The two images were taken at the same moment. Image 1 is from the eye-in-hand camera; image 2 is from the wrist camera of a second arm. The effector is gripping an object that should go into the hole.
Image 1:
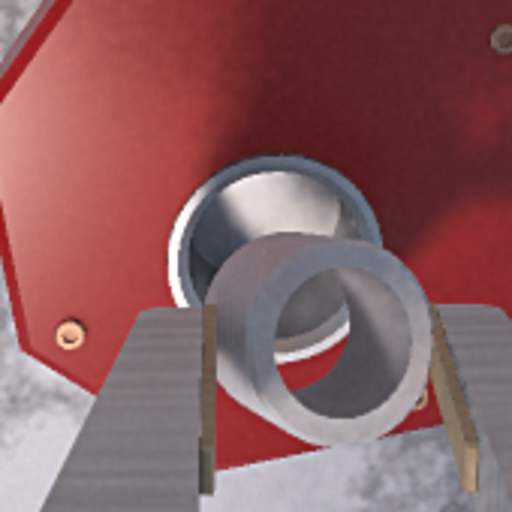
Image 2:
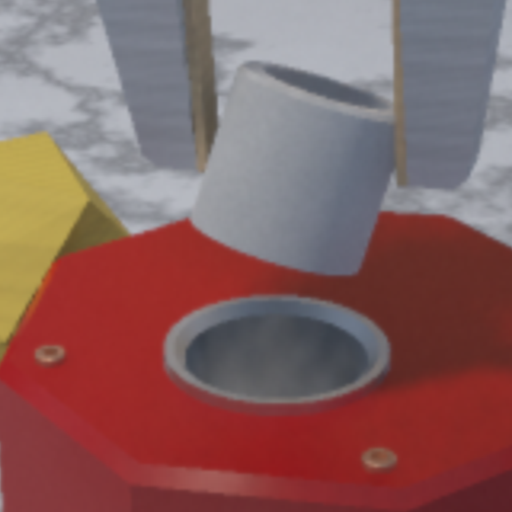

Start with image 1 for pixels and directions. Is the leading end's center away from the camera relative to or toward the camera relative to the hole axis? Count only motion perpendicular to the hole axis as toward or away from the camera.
Away
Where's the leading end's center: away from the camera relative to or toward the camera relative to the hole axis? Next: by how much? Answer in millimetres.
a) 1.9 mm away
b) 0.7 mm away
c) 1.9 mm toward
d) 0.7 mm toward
a
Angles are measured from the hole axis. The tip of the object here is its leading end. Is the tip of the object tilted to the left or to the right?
The tip is tilted to the left.
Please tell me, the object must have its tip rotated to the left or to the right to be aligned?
To the right.
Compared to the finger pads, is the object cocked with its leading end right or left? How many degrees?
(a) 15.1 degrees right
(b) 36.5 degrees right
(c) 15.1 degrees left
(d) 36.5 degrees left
c
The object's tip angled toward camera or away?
away
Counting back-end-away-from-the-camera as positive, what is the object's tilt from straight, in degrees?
-14.0 degrees
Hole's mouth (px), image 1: (276, 260)
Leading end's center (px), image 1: (288, 322)
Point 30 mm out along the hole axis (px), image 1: (301, 357)
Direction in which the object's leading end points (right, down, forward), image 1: [-0.29, 0.17, 0.94]
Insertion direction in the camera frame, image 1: [-0.09, -0.13, 0.99]
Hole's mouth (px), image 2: (276, 347)
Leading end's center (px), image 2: (274, 242)
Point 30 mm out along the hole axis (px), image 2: (282, 135)
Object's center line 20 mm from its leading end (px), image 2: (324, 91)
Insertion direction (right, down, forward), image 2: [0.04, 0.83, 0.56]
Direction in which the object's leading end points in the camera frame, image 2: [-0.26, 0.89, 0.38]
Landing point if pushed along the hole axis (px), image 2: (271, 353)
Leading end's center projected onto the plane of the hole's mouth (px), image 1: (276, 273)
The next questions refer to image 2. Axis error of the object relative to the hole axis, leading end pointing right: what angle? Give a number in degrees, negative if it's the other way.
-16.4
